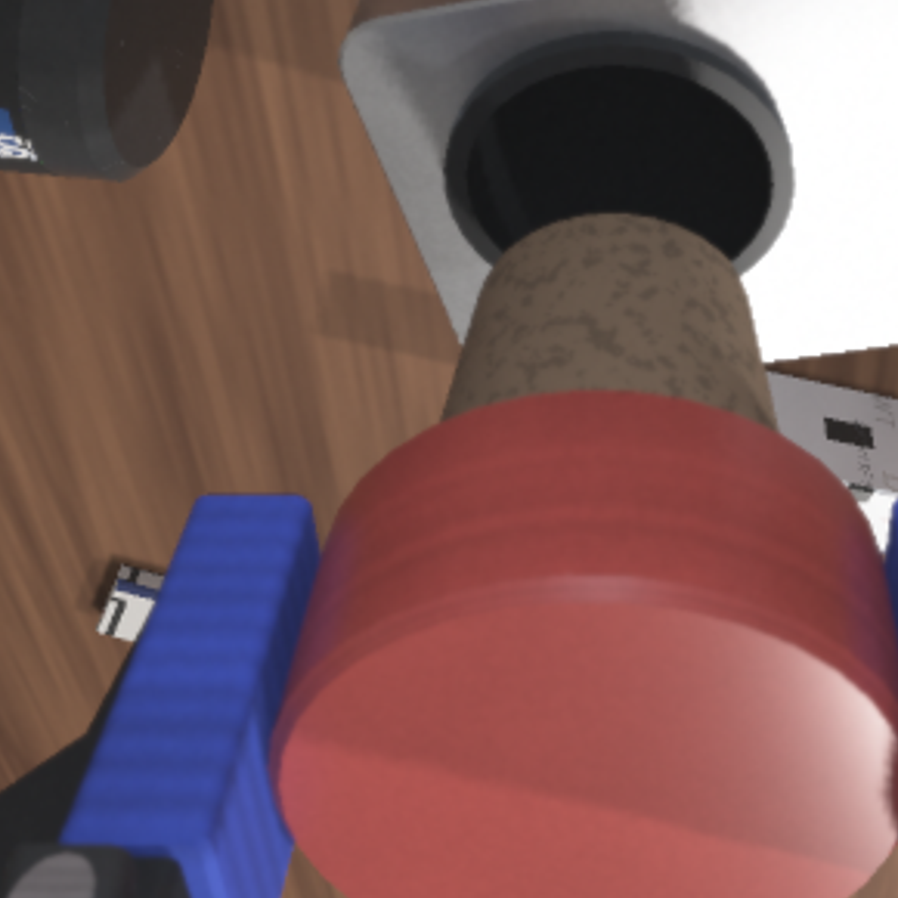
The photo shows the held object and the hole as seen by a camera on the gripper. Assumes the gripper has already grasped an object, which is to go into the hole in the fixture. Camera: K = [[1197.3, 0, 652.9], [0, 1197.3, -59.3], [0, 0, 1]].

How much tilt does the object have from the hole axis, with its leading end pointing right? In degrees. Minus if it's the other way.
-1
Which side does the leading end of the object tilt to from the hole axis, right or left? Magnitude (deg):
left, 1°
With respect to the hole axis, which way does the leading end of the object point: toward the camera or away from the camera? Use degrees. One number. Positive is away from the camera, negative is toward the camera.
5
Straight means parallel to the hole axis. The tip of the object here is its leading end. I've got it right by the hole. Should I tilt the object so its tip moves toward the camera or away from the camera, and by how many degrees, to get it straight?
Tip toward the camera, 5°
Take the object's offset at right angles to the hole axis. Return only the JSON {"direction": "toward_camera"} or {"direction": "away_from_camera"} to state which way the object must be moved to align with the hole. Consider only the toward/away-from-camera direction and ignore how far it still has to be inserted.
{"direction": "toward_camera"}
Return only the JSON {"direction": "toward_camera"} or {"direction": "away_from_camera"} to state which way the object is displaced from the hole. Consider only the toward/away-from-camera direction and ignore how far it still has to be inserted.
{"direction": "away_from_camera"}
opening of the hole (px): [619, 188]
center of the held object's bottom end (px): [614, 324]
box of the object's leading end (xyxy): [476, 214, 752, 424]
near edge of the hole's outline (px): [626, 65]
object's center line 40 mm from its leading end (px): [597, 734]
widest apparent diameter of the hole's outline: 306 px
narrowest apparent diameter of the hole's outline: 229 px
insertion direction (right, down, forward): [0.02, -0.51, 0.86]
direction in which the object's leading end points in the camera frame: [0.00, -0.44, 0.90]
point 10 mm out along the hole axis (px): [615, 259]
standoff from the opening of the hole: 1.00 cm
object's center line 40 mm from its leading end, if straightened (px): [589, 761]
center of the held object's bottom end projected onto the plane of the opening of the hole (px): [618, 251]
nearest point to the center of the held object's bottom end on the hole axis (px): [615, 259]
